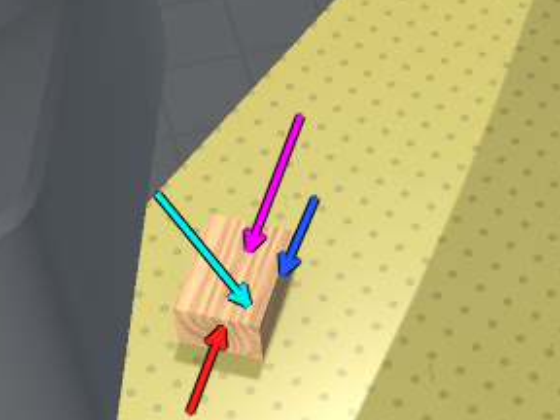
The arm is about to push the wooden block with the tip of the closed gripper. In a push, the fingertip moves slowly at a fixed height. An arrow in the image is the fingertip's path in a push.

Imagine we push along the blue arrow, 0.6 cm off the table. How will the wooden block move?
It slides, and turns clockwise by about 25° (seen from above).
